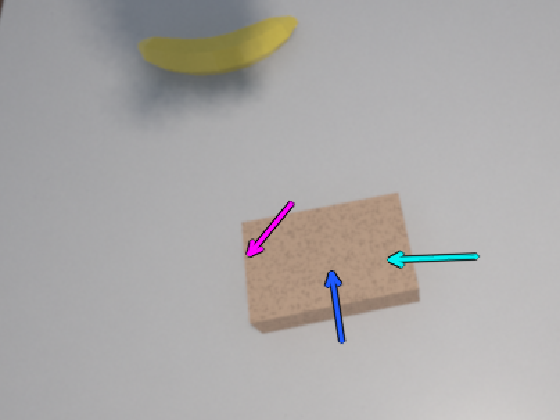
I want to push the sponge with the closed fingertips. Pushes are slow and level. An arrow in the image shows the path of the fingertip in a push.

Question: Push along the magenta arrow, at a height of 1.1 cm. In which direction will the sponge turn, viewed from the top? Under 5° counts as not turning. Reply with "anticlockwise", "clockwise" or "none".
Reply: anticlockwise
